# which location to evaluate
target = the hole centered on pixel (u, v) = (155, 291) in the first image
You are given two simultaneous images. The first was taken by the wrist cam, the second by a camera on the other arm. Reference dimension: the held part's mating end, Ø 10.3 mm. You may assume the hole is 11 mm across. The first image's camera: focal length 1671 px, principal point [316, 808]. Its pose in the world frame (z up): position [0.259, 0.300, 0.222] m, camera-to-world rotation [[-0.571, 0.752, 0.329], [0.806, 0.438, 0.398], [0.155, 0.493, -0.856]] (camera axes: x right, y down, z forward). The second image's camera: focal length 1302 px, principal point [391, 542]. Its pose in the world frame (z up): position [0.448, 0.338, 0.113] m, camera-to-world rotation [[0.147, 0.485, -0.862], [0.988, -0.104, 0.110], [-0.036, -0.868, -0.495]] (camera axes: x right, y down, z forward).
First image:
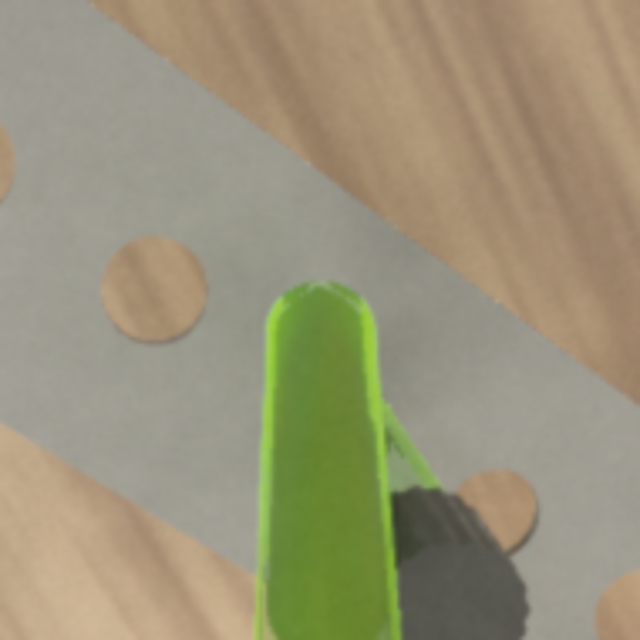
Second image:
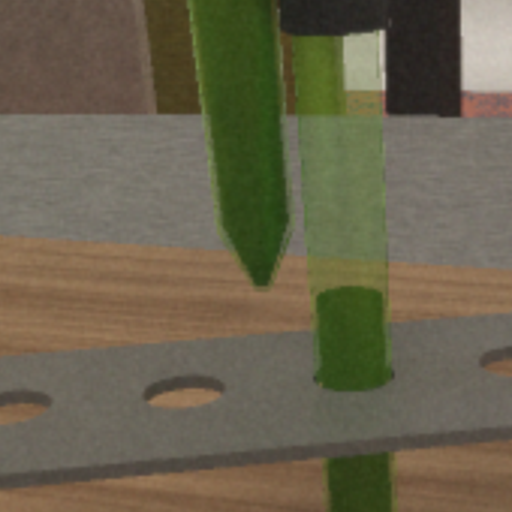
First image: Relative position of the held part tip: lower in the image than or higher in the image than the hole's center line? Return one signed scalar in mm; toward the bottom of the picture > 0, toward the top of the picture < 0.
-1
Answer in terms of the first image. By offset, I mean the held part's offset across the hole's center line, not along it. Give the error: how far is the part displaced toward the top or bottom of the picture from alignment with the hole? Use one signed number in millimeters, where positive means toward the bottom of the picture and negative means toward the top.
-1 mm
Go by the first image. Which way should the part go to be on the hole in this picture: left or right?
left
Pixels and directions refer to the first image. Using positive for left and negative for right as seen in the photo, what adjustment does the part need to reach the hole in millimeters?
+16 mm
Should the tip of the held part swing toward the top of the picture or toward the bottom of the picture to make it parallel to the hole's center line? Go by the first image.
Down
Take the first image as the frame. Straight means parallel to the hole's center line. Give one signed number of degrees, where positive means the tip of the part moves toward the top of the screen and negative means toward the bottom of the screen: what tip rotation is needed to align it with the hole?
-10
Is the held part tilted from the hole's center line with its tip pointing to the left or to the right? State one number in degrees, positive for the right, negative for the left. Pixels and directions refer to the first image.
8
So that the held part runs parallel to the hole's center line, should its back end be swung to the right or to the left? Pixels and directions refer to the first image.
Right
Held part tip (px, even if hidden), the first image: [319, 293]
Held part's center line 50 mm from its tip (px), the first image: [325, 561]
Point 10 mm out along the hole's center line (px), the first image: [162, 315]
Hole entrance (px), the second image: [184, 391]
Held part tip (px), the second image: [262, 287]
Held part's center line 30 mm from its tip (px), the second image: [240, 72]
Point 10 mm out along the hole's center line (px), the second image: [175, 319]
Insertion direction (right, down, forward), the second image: [0.04, 0.87, 0.50]
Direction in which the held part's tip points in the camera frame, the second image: [0.02, 0.73, 0.68]
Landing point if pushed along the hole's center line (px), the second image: [268, 355]
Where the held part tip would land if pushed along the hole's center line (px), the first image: [304, 271]
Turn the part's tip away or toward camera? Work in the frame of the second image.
toward
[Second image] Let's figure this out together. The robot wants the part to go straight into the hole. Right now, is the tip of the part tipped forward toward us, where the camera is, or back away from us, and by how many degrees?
Back away from us, 13 degrees.
